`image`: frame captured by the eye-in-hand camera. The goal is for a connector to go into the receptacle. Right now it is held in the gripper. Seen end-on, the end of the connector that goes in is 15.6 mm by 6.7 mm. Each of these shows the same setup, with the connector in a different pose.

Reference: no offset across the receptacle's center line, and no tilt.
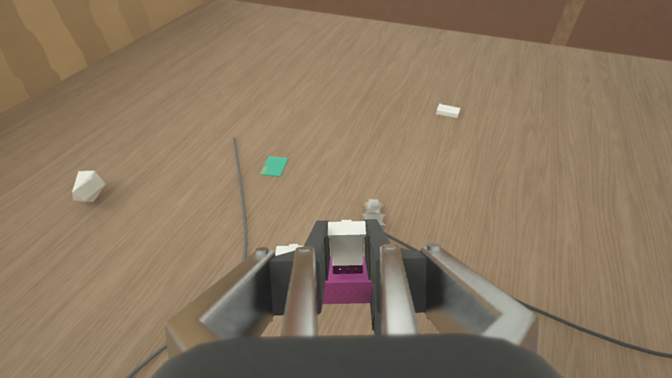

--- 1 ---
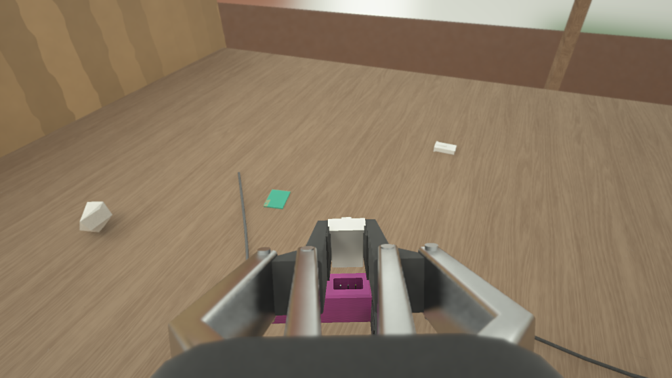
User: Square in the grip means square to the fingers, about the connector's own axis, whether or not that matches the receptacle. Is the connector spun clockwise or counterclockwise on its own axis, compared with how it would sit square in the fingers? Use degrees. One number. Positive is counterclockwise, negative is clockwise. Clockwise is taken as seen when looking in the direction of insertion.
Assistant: 0.0
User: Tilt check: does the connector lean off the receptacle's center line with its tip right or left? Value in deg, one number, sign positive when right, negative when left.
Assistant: -0.2
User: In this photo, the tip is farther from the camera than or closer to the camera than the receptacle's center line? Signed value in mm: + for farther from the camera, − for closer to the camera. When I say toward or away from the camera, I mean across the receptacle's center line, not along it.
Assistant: 0.0
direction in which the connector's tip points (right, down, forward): [0.03, 0.74, 0.67]

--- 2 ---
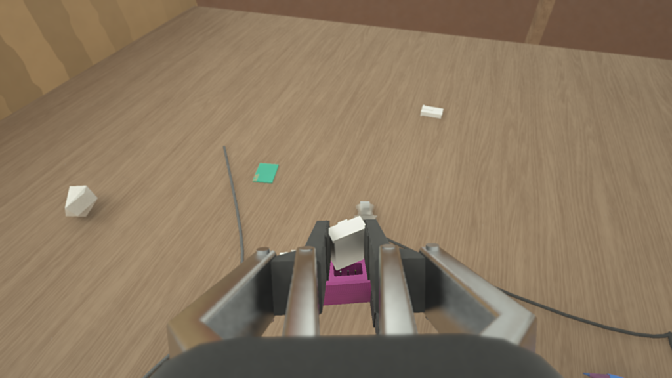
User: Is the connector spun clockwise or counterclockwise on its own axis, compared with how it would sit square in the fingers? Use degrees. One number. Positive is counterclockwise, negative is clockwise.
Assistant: 24.0
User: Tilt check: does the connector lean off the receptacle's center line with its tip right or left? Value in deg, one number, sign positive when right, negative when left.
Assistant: 0.0
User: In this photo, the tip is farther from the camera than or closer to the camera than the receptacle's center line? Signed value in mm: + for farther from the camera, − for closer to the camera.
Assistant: -4.4
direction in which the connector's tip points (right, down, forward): [0.04, 0.65, 0.76]

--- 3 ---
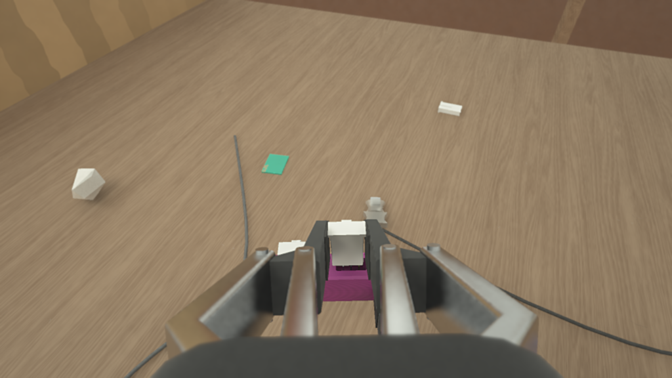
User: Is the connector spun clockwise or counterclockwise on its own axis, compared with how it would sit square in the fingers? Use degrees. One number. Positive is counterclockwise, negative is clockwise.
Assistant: 0.0
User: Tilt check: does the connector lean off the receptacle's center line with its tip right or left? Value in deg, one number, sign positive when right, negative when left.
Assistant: 0.0
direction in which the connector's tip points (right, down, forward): [0.04, 0.65, 0.76]

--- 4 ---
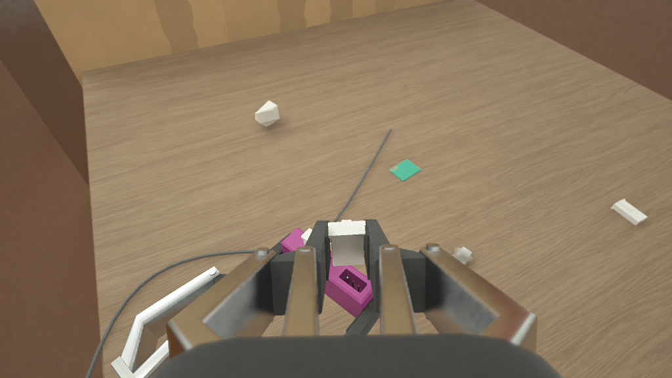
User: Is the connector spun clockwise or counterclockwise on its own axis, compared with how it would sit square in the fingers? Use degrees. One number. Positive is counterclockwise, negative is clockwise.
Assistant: 2.1
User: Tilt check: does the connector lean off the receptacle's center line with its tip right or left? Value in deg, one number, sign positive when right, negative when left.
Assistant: 0.0
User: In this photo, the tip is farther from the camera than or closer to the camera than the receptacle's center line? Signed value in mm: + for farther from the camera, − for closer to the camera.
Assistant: -3.4
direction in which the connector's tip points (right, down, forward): [0.04, 0.65, 0.76]

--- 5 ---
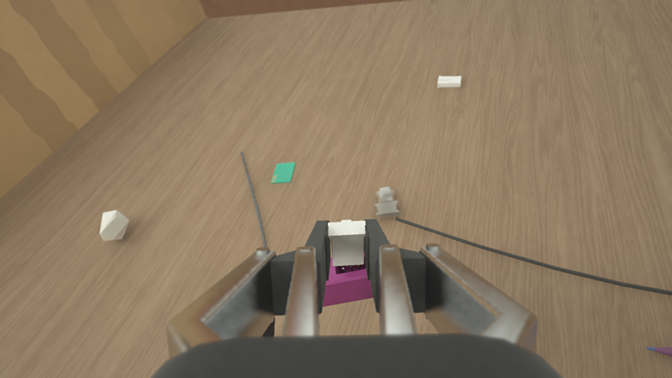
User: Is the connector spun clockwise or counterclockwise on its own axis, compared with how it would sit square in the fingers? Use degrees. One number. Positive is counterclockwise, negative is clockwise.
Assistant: 2.3
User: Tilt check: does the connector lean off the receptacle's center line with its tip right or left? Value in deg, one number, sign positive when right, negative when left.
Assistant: -10.7
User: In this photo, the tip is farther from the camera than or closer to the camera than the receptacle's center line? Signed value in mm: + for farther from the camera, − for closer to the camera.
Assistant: 0.2
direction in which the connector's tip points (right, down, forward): [0.04, 0.65, 0.76]

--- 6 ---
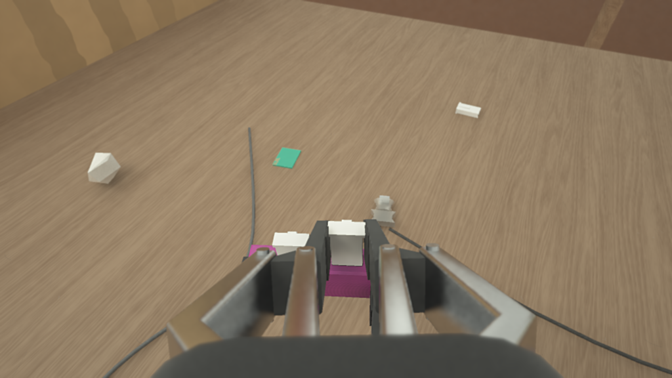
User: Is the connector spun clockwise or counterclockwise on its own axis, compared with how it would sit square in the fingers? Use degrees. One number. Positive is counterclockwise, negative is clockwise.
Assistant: -4.1
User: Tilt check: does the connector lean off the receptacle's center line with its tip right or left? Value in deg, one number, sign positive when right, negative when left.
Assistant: -0.2
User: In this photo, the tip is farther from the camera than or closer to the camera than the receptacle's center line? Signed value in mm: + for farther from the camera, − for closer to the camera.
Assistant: -0.2
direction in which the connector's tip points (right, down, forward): [0.04, 0.65, 0.76]

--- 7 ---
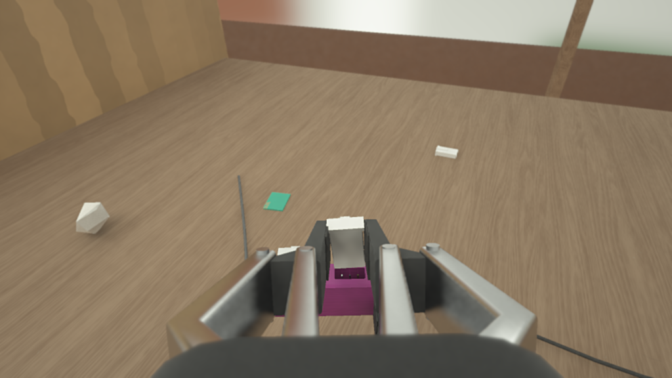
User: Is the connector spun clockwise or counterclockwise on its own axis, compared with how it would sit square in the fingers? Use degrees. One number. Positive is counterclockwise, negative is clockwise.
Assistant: 0.0
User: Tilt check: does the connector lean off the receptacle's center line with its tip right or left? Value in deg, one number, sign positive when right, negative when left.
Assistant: 3.4
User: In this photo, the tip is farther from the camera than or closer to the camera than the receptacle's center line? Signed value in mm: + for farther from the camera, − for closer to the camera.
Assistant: -0.3
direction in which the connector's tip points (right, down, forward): [0.10, 0.76, 0.64]
